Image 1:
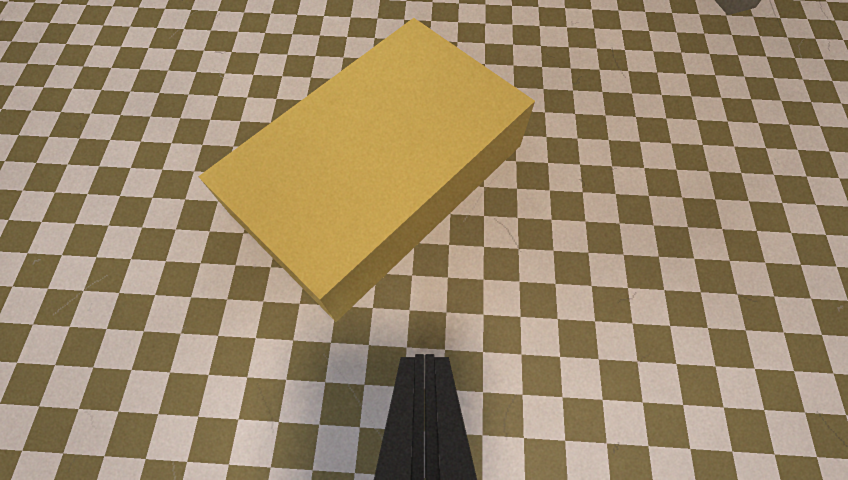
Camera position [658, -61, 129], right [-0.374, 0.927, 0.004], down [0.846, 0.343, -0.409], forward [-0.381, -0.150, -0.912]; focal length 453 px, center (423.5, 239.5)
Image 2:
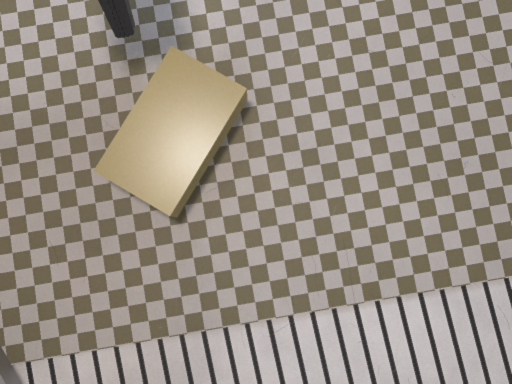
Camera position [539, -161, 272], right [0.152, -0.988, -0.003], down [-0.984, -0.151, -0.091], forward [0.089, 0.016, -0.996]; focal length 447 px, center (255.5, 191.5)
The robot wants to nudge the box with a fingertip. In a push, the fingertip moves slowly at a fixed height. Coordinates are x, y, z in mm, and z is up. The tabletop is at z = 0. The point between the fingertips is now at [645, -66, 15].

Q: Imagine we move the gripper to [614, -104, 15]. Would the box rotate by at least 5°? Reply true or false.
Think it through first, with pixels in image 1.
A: The push goes from [424, 378] to [340, 220].
In image 1, it goes mostly up.
The center of mass is at [377, 159]. Projected to the push's height, it's at [376, 152].
The push's line passes left of the center of mass.
Pushing up, left of the center of mass, turns it clockwise.
Answer: true

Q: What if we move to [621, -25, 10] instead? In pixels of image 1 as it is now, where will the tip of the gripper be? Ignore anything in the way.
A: [607, 354]

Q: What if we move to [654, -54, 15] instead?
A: [457, 436]

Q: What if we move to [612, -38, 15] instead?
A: [572, 299]

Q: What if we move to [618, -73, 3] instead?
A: [436, 284]

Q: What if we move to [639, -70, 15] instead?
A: [417, 350]
